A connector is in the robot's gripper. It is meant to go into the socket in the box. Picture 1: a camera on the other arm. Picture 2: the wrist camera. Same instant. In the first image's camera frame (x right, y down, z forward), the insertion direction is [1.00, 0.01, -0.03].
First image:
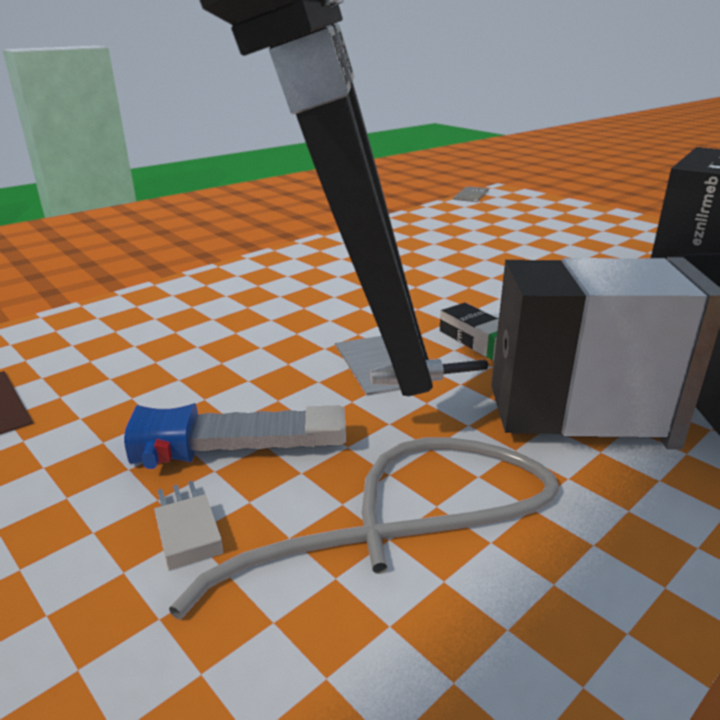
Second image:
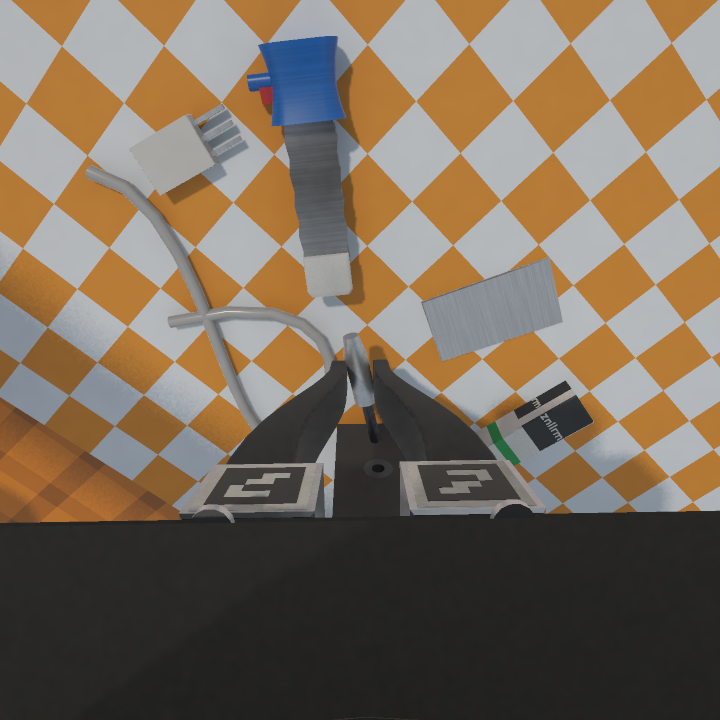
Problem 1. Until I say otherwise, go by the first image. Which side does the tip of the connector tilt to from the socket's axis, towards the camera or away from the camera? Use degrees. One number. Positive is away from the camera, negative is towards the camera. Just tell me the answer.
9
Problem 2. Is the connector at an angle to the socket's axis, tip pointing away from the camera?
yes
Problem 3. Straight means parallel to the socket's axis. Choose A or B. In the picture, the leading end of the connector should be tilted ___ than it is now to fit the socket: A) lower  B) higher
A
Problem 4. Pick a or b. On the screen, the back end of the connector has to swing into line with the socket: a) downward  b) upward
b
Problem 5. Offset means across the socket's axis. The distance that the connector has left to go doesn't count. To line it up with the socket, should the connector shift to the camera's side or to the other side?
the camera's side
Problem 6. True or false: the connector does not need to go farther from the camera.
True
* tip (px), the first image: (487, 364)
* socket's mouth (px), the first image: (505, 343)
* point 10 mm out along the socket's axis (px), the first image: (478, 343)
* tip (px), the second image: (375, 441)
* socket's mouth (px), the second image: (378, 468)
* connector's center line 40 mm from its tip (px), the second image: (353, 346)
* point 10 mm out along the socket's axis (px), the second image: (378, 446)
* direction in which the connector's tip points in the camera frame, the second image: [0.21, 0.87, 0.44]
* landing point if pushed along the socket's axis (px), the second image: (375, 454)
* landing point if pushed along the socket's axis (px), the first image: (503, 364)
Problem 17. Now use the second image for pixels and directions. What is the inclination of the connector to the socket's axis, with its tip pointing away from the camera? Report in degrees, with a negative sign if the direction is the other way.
-1
